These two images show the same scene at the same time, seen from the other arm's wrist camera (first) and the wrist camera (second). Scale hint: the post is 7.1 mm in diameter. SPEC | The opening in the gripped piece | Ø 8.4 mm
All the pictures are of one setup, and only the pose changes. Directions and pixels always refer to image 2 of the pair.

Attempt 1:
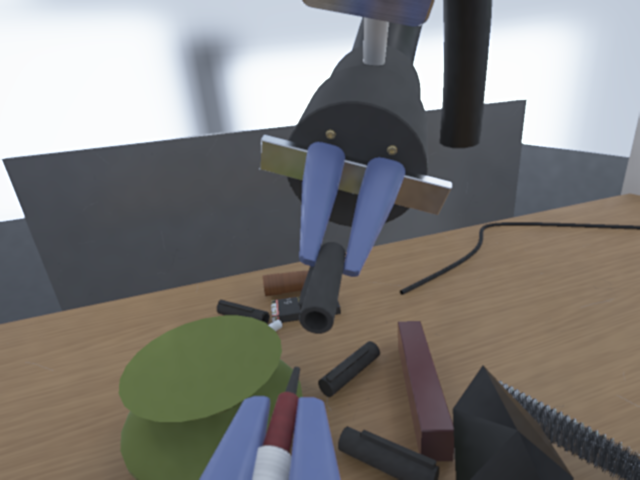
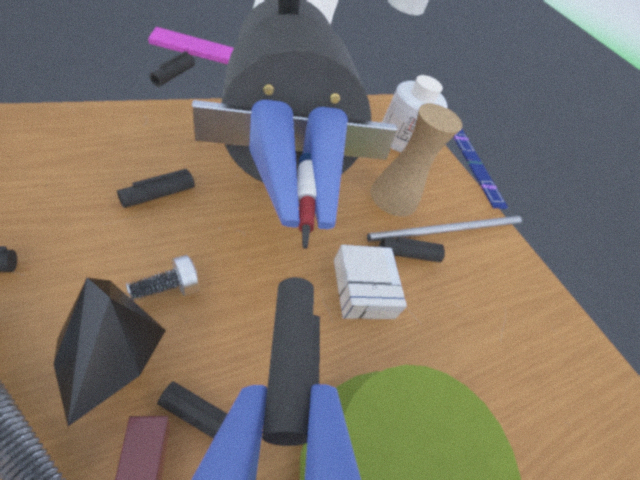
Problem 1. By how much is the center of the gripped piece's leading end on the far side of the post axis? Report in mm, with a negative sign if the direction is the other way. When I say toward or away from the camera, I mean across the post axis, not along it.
-1
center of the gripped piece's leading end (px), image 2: [296, 287]
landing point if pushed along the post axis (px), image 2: [299, 244]

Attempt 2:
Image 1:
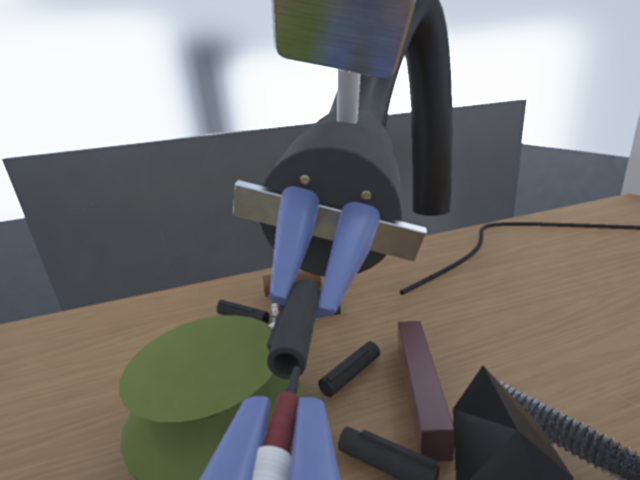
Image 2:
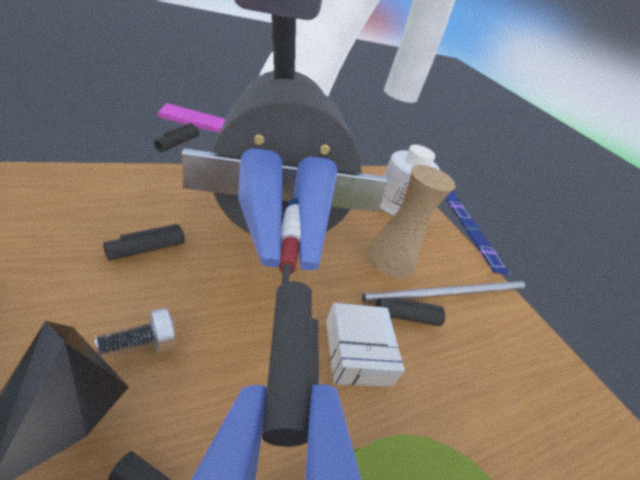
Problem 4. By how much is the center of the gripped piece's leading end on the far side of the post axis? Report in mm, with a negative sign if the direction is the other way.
1
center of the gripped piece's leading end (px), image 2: [294, 292]
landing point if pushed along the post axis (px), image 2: [294, 289]

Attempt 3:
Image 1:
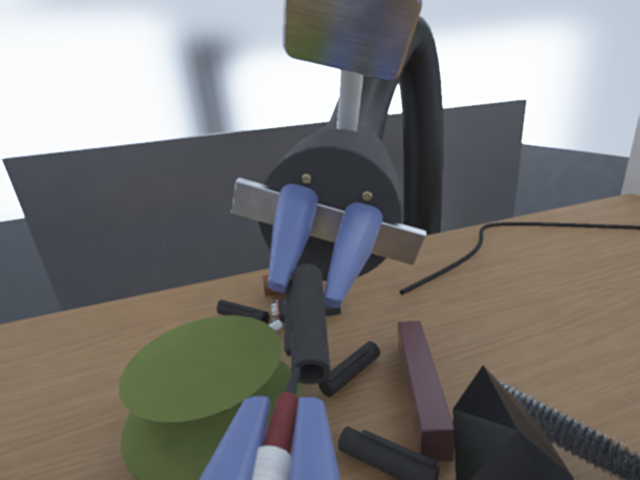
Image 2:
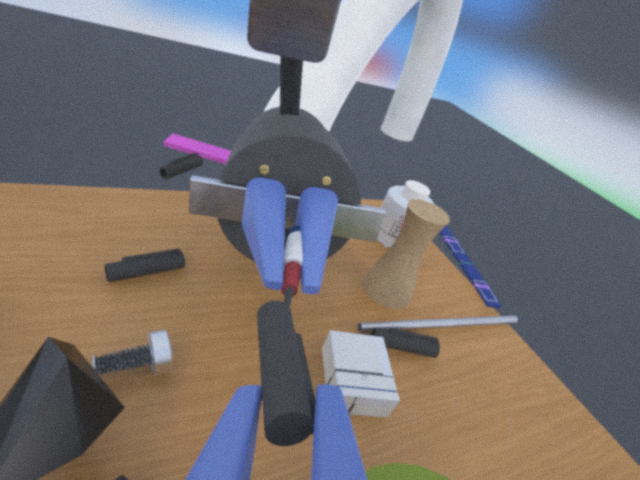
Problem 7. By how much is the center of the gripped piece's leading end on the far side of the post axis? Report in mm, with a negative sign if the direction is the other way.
3
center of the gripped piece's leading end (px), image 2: [274, 314]
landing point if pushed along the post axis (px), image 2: [274, 311]

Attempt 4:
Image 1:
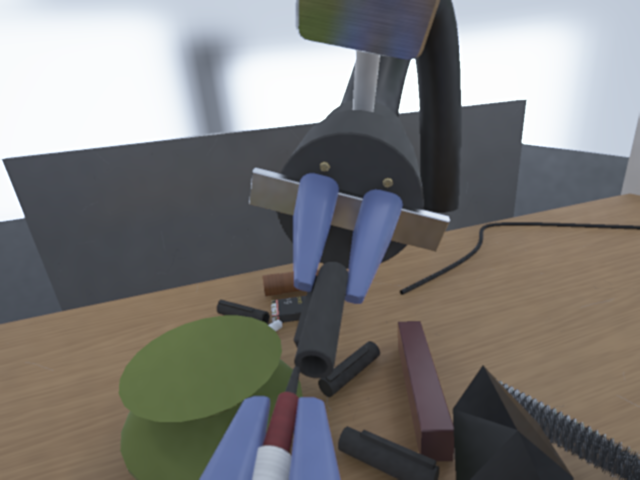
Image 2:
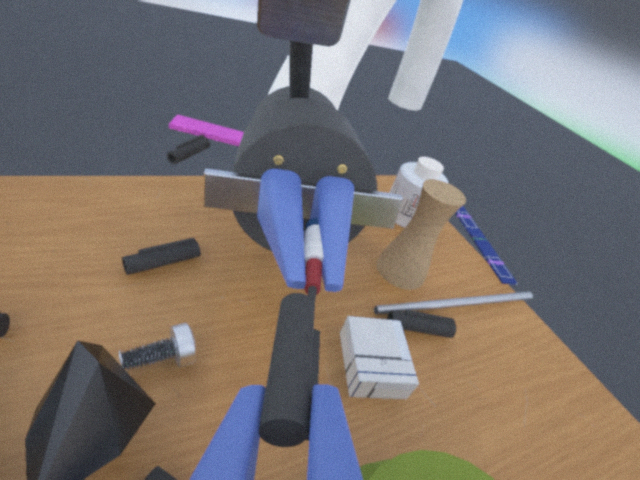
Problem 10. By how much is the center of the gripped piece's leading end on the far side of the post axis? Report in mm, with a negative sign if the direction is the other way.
-2
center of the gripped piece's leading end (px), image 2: [297, 305]
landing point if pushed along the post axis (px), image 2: [297, 303]
